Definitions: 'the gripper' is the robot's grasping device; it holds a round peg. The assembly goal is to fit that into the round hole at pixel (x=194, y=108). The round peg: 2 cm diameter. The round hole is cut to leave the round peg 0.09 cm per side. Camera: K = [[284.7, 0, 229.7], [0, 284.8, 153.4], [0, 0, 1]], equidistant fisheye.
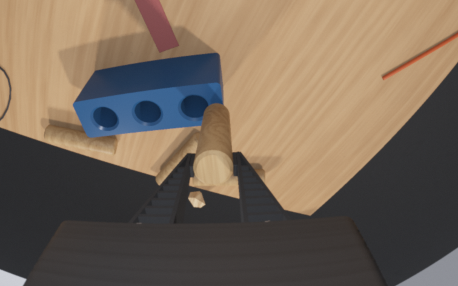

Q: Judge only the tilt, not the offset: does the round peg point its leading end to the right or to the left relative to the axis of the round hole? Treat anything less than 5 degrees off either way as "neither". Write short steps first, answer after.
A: Leading end at (216, 115)
50 mm back along its center line: (215, 140)
If it were straight, that would be at (217, 161)
The difference has a component of 3.6 px to the left
At about 1.6 px/mm, that's 3.6 / 1.6 = 2.2 mm
Its back end leans asin(2.2 / 50) = 3° that way, so its leading end points to the right
=> neither
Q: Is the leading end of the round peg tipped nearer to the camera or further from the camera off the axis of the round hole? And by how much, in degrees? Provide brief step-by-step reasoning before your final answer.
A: Leading end at (216, 115)
50 mm back along its center line: (215, 140)
If it were straight, that would be at (217, 161)
The difference has a component of 18.3 px nearer to the camera
At about 1.16 px/mm, that's 18.3 / 1.16 = 15.8 mm
Its back end leans asin(15.8 / 50) = 18° that way, so its leading end points further from the camera
=> 18 degrees further
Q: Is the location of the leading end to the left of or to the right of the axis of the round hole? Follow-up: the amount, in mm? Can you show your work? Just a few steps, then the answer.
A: Leading end at (216, 115), round hole at (194, 108)
Gap along the axis ≈ 4.1 mm
Pushed straight in, it lands at (216, 112)
Its miss has a component of 22.4 px to the right
Scale that way ≈ 1.28 px/mm
Offset = 22.4 / 1.28 = 17.5 mm
=> 17.5 mm right
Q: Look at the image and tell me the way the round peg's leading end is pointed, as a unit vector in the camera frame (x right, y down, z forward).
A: [-0.02, -0.44, 0.90]
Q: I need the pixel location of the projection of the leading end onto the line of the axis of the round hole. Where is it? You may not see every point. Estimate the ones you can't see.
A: (194, 111)
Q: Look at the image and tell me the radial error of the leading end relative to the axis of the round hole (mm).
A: 17.7
